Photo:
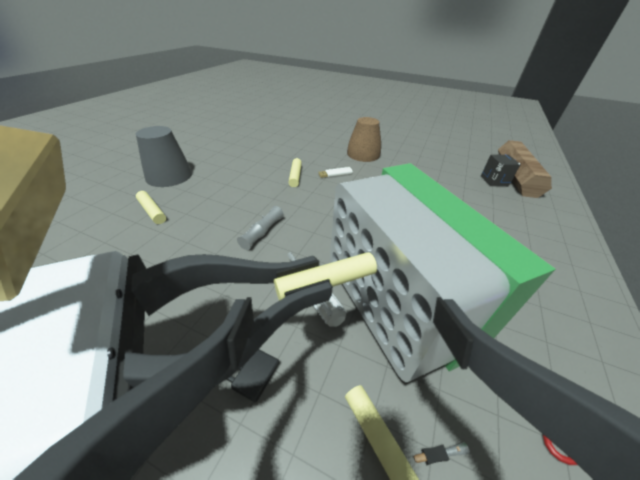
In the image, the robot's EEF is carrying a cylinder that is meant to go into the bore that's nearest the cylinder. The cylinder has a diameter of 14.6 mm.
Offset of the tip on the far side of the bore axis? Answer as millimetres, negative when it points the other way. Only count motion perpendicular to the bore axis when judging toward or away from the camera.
0.7
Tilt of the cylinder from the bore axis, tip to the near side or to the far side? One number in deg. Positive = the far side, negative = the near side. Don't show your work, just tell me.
0.0
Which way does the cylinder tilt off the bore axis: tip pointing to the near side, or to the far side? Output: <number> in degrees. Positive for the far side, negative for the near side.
0.0
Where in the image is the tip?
(370, 263)
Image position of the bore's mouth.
(382, 259)
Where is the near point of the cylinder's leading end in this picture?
(375, 261)
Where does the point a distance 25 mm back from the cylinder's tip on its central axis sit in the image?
(336, 273)
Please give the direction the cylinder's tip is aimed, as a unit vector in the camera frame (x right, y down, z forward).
[0.92, -0.23, 0.31]
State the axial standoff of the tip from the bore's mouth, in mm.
9.0 mm
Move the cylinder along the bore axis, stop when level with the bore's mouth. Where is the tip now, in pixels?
(382, 259)
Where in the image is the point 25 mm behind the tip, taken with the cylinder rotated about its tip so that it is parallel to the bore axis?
(336, 273)
